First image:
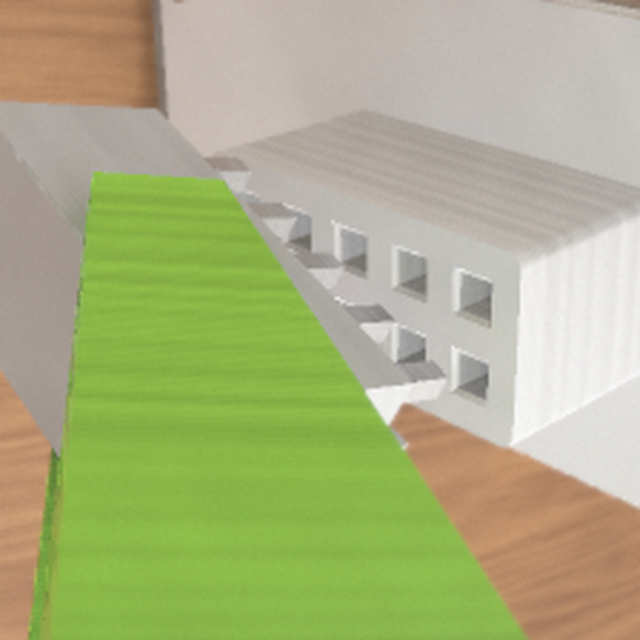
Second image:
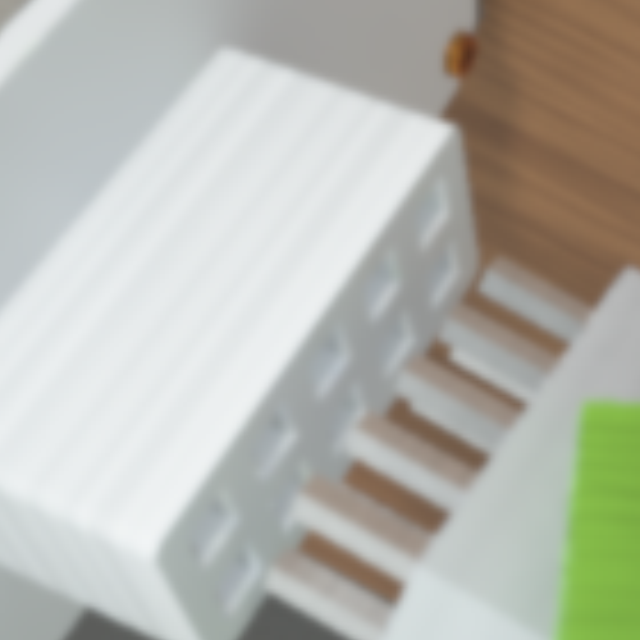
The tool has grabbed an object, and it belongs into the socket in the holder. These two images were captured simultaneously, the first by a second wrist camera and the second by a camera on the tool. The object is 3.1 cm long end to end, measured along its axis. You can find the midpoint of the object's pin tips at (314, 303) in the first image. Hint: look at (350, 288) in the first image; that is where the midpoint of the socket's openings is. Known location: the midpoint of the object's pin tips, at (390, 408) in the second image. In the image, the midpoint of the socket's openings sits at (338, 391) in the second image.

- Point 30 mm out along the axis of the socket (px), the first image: (96, 384)
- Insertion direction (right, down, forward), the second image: [-0.90, -0.36, 0.26]
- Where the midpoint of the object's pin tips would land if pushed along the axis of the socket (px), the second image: (339, 387)
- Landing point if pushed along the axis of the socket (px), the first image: (349, 289)
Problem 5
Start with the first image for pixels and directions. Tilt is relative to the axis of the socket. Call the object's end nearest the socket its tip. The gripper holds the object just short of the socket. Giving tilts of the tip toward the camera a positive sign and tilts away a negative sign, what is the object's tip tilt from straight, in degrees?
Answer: -9°
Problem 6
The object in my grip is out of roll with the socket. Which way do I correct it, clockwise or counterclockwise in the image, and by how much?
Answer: Counterclockwise, by 22°.
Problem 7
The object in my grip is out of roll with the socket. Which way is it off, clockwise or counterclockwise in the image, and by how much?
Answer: Clockwise, by 22°.
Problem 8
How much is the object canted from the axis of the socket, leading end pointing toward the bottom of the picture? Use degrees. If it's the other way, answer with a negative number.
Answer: 12
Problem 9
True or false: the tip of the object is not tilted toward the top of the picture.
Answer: True
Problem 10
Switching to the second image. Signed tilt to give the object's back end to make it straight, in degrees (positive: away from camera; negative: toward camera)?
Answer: -13°
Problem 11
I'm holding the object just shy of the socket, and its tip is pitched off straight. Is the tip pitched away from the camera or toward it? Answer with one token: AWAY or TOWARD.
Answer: TOWARD
